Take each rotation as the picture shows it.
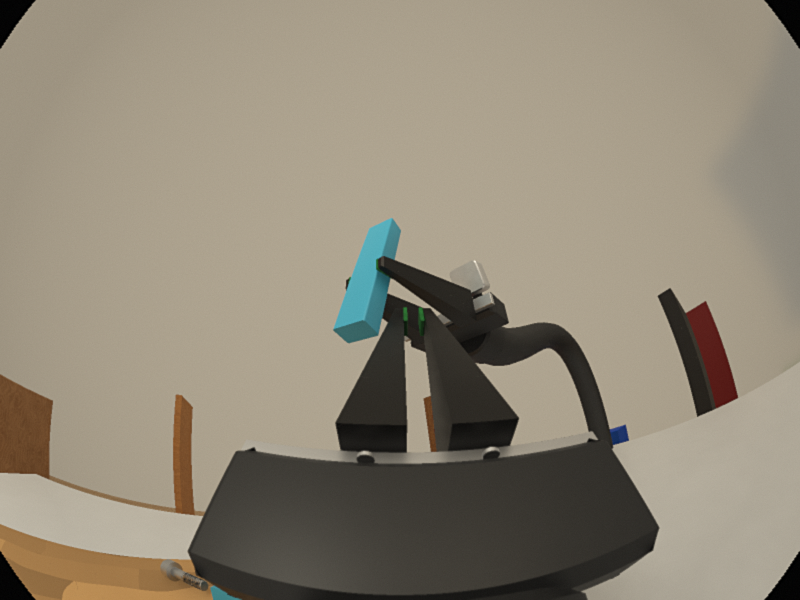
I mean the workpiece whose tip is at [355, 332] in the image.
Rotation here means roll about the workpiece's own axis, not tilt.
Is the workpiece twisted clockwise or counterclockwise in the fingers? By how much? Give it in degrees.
10 degrees clockwise
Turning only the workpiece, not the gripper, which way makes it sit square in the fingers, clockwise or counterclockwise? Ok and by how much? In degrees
10 degrees counterclockwise
